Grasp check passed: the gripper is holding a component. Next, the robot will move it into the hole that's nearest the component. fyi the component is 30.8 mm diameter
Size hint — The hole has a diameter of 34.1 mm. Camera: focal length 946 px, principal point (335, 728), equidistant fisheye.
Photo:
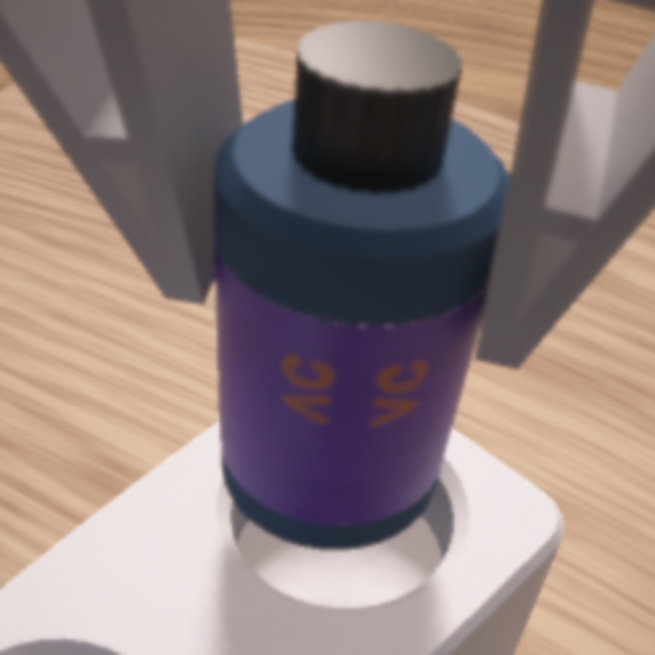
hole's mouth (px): (343, 504)
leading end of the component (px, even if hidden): (328, 469)
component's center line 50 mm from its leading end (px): (364, 180)
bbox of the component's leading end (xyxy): [235, 401, 421, 546]
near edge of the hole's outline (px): (337, 599)
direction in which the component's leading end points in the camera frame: [-0.08, 0.39, 0.92]
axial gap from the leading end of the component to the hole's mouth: 7.3 mm
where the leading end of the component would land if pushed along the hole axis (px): (327, 501)
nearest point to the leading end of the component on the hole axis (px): (345, 473)
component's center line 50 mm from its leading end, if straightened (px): (346, 171)

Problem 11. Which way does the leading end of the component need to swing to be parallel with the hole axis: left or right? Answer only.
right

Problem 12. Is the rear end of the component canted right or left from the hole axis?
right

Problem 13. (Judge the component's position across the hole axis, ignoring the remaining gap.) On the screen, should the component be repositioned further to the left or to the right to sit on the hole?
It should be repositioned further to the right.

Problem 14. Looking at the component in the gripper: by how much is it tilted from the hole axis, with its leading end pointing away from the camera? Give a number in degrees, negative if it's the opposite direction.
1.6

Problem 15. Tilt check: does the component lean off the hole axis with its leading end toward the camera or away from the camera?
away
